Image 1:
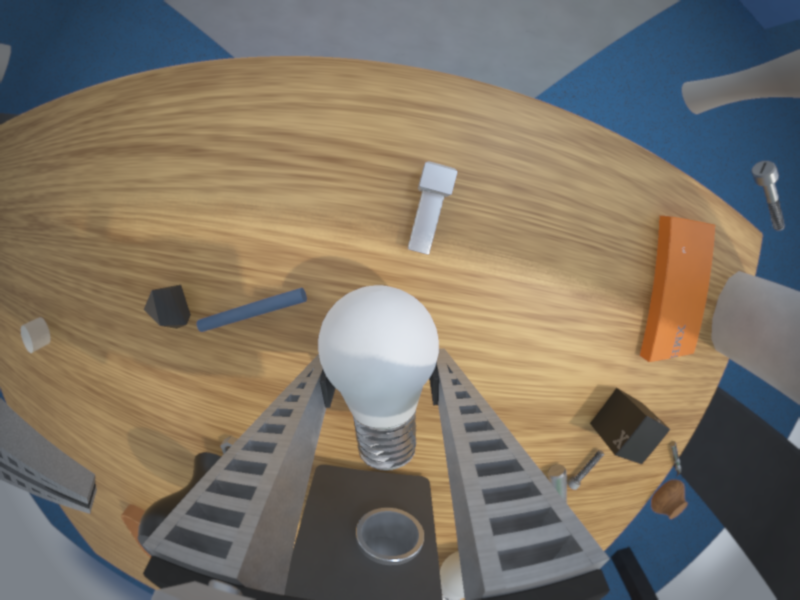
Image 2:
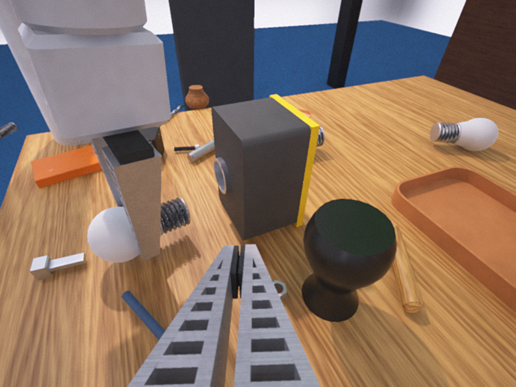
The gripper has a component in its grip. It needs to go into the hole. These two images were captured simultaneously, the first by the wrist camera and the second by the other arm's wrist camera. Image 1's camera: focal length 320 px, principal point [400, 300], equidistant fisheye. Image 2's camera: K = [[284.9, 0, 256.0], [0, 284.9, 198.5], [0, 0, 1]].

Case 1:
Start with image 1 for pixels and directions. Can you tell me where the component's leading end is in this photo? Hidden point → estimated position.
[387, 449]
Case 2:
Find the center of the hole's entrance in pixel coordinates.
[390, 532]
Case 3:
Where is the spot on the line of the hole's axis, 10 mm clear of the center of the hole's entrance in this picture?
[393, 521]
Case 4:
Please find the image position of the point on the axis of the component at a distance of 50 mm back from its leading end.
[379, 354]
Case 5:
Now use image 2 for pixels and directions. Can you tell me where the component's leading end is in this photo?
[184, 210]
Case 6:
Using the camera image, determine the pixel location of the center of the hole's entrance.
[219, 176]
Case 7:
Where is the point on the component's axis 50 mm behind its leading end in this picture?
[124, 232]
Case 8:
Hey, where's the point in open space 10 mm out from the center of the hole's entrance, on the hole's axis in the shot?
[208, 179]
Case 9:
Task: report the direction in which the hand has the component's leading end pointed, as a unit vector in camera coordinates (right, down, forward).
[0.80, -0.32, 0.50]
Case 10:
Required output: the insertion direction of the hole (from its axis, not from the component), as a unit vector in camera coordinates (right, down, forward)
[0.90, -0.27, 0.34]
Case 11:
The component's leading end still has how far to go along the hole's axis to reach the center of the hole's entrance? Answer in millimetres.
35 mm
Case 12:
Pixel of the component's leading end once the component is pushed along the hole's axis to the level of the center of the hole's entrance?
[223, 199]
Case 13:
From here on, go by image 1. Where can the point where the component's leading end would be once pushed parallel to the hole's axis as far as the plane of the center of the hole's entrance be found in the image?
[378, 497]
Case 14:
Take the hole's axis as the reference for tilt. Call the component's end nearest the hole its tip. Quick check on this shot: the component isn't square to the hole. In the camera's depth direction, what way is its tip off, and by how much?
Away from the camera, 6°
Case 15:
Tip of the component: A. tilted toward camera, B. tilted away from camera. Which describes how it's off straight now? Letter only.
B
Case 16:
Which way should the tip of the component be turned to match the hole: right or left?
Left
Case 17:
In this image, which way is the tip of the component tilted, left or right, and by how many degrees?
Right, 10 degrees
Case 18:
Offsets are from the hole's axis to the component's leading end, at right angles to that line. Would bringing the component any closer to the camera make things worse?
No
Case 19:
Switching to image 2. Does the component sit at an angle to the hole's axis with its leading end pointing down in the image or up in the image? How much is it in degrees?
up, 4°
